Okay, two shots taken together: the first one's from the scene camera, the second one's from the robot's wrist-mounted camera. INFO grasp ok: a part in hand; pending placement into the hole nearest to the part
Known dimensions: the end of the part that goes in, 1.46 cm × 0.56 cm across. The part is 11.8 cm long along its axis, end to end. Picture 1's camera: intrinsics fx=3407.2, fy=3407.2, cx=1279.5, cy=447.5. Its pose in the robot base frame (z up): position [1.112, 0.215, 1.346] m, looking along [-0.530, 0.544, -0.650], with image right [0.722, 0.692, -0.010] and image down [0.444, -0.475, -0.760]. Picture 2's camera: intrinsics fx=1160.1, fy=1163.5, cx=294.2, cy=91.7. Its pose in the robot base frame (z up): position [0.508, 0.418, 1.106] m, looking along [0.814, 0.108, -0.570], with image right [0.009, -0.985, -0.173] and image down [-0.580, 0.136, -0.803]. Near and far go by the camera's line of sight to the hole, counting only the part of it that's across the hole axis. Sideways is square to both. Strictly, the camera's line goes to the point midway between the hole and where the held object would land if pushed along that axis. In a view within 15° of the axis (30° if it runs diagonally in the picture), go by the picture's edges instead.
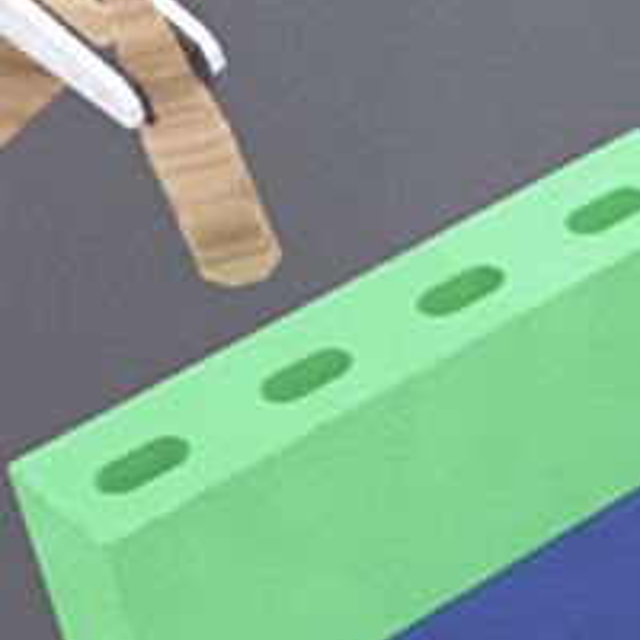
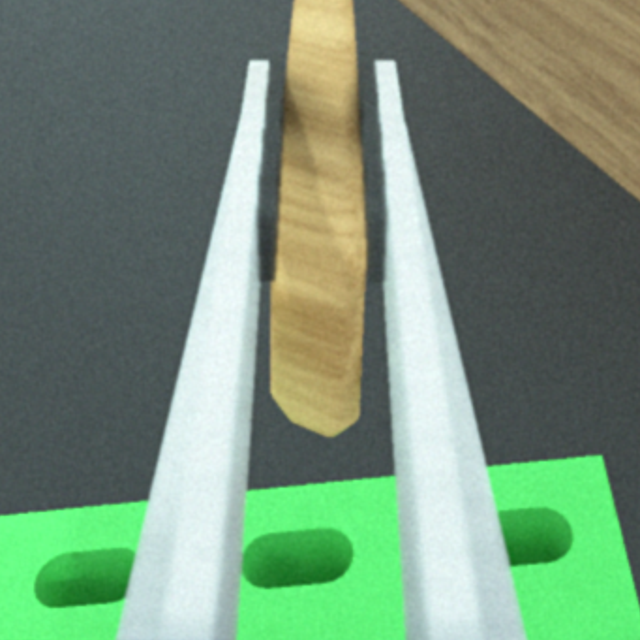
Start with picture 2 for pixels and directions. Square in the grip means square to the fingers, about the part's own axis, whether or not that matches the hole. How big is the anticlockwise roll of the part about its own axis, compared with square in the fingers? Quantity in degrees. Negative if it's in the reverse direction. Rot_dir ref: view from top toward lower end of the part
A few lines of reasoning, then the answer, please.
Across its lower end, its midline runs from (290, 412) to (338, 432)
Square in the fingers, that would run from (286, 421) to (342, 422)
So it's rolled about 29° clockwise
Answer: -29

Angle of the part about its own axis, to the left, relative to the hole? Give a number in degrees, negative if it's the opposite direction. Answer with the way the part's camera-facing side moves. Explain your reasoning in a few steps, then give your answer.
Across its lower end, its midline runs from (290, 412) to (338, 432)
Matched to the hole, that would run from (286, 421) to (342, 422)
So it's rolled about 29° to the left
Answer: +29

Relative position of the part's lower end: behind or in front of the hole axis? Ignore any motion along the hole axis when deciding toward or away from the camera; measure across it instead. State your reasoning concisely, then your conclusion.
Picture 2: lower end at (314, 422), hole at (296, 557)
Picture 1: lower end at (246, 275), hole at (306, 375)
Let g be the gap along the axis, d the offset away from picture 2's camera, and s the offset to the right in picture 2
s ≈ 8.5 mm
In picture 2 it looks 17.6 mm out along the axis: 0.56 g + 0.83 d - 0.03 s = 17.6
In picture 1 it looks 20.4 mm out along the axis: 0.8 g - 0.47 d - 0.38 s = 20.4
Solving: g = 30.2 mm, d = 1.1 mm
Answer: Behind

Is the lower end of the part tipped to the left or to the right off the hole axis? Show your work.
Lower end at (314, 422)
50 mm back along its center line: (320, 140)
If it were straight, that would be at (251, 175)
The difference has a component of 78.1 px to the right
At about 7.53 px/mm, that's 78.1 / 7.53 = 10.4 mm
Its top leans asin(10.4 / 50) = 12° that way, so its lower end points to the left
Answer: Left

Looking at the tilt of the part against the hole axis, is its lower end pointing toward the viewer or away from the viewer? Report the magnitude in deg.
Toward, 6°

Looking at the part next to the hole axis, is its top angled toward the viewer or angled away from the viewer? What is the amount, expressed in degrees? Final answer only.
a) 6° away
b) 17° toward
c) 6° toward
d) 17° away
a

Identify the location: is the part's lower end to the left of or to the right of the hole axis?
Right
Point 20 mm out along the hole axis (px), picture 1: (285, 293)
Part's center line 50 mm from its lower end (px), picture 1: (167, 93)
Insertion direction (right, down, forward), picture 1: [0.01, 0.76, 0.65]
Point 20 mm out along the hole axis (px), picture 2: (275, 484)
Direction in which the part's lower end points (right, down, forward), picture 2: [-0.01, 0.89, 0.46]
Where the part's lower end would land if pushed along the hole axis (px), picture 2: (343, 537)
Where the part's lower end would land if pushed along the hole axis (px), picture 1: (279, 401)

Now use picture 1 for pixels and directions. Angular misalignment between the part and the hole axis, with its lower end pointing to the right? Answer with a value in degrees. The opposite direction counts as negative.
+6

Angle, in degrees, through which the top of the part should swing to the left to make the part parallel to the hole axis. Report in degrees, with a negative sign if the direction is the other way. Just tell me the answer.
-6
